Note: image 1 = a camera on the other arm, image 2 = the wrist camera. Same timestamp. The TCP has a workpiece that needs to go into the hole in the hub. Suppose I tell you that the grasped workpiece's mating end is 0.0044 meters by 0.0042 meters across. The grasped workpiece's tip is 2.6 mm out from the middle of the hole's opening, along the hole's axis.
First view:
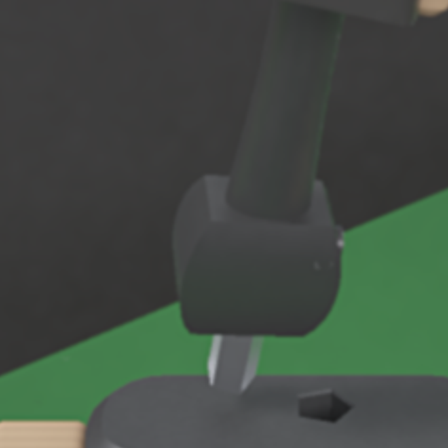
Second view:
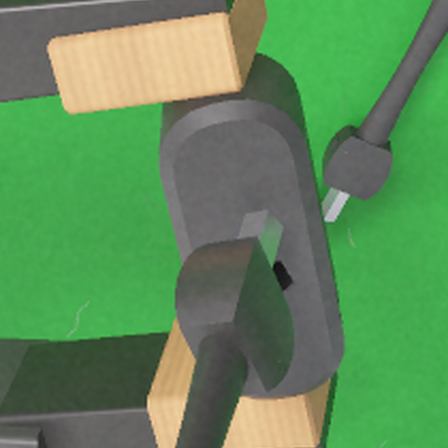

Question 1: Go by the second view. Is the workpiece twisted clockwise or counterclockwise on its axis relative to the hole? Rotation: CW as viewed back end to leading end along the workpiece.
counterclockwise
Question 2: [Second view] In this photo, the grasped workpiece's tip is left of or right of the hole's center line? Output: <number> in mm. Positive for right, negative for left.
-0.4
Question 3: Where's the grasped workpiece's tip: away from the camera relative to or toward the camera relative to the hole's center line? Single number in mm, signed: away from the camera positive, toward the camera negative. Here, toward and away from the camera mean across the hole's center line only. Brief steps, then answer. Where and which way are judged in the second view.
The second view: leading end at (262, 224), hole at (270, 280)
The first view: leading end at (229, 377), hole at (323, 405)
Let g be the gap along the axis, d the offset away from the second view's camera, and s the offset to the right in the second view
s ≈ -0.4 mm
In the second view it looks -6.3 mm out along the axis: 0.5 g + 0.86 d = -6.3
In the first view it looks 2.3 mm out along the axis: 0.82 g - 0.04 d + 0.56 s = 2.3
Solving: g = 2.6 mm, d = -8.9 mm
=> -8.9
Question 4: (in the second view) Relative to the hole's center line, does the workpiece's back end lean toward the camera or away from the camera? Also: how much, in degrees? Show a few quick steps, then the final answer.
Leading end at (262, 224)
30 mm back along its center line: (205, 421)
If it were straight, that would be at (272, 375)
The difference has a component of 49.8 px away from the camera
At about 8.73 px/mm, that's 49.8 / 8.73 = 5.7 mm
Its back end leans asin(5.7 / 30) = 11° that way, so its leading end points toward the camera
=> 11° away
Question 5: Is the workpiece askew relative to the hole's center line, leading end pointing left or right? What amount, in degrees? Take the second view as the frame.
13° right
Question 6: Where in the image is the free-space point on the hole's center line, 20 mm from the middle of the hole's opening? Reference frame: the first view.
(329, 212)
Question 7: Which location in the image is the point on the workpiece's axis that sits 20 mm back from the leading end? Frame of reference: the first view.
(264, 215)
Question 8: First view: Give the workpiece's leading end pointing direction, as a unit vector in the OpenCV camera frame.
[-0.16, 0.71, 0.69]
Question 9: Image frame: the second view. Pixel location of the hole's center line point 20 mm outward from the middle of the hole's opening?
(276, 378)
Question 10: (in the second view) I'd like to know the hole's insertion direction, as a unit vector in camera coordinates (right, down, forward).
[0.08, -0.51, 0.86]
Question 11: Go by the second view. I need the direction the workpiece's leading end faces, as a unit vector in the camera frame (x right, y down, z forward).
[0.27, -0.66, 0.70]
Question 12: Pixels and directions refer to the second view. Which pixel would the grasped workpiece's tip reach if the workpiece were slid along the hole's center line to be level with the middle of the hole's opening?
(262, 212)
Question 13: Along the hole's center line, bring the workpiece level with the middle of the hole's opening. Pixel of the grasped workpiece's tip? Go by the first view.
(229, 401)
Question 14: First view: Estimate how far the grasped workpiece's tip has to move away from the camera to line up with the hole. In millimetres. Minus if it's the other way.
-0.6
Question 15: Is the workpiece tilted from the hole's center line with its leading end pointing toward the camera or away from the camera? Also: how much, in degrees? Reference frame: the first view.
14° away
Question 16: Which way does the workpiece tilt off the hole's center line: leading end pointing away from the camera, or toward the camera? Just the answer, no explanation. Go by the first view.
away
